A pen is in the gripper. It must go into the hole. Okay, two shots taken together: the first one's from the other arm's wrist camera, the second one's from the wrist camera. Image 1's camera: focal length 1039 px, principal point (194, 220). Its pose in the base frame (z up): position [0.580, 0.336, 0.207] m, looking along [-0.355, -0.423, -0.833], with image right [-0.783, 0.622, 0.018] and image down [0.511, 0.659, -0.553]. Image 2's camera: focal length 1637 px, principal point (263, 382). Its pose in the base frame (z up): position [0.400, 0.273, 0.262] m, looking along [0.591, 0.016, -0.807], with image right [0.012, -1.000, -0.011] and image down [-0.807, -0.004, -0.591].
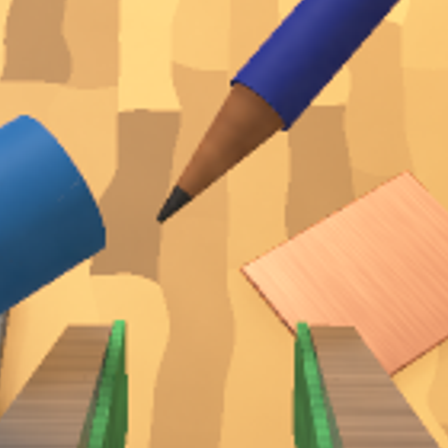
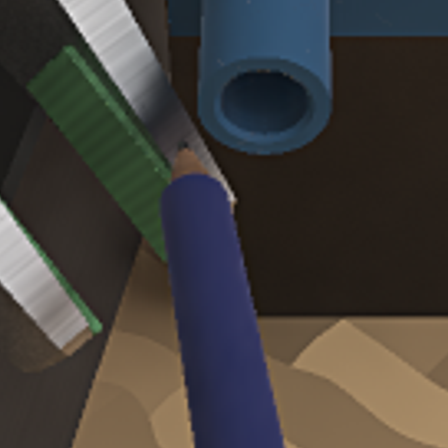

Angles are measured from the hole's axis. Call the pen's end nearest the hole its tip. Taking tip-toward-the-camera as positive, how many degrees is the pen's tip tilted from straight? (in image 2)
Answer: -20 degrees
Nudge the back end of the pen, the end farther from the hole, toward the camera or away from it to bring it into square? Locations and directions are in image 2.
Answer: Away from it
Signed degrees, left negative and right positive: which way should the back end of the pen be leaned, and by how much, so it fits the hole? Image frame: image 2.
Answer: -7°
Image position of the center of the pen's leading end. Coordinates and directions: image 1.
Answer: (158, 221)
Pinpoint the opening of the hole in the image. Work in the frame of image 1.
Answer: (60, 183)
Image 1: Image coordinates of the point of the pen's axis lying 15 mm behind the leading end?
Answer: (249, 116)
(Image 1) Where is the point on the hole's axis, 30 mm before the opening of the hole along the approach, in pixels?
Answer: (270, 57)
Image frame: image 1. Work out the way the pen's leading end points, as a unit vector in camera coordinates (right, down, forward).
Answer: [-0.65, 0.75, -0.10]
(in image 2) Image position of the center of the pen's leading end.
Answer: (183, 143)
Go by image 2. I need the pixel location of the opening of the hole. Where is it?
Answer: (264, 107)
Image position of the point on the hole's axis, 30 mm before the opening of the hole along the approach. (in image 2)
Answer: (260, 291)
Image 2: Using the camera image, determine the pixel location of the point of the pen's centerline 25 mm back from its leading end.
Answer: (200, 239)
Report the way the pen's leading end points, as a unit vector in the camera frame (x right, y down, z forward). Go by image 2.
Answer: [-0.12, -0.55, 0.83]
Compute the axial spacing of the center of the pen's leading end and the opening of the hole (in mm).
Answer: 5.7
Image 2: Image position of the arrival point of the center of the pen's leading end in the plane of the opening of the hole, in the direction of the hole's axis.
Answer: (184, 111)
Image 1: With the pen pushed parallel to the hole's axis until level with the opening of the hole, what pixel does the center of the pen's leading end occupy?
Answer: (115, 249)
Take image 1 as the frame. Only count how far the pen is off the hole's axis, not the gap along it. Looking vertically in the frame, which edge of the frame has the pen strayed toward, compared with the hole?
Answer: The bottom edge
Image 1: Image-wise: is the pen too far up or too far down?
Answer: Too far down
